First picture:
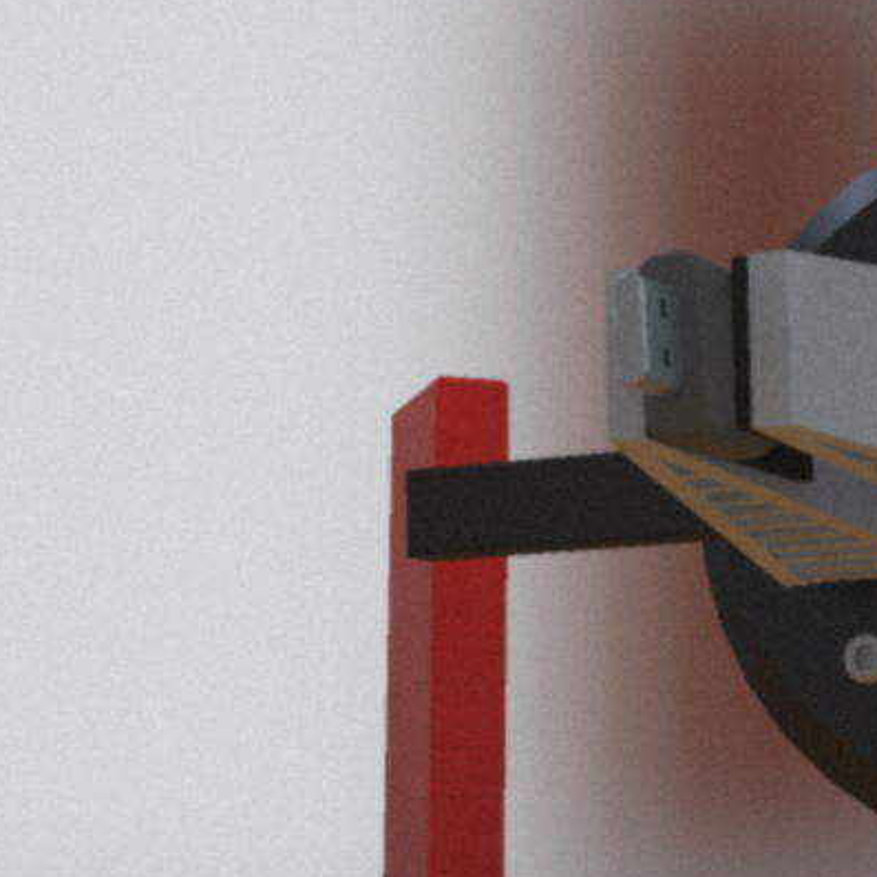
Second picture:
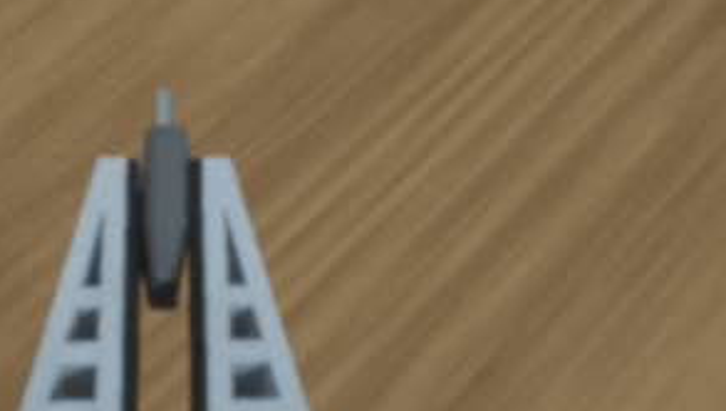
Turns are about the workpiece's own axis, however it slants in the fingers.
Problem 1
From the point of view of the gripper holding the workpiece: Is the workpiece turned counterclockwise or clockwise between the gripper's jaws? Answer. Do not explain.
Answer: clockwise
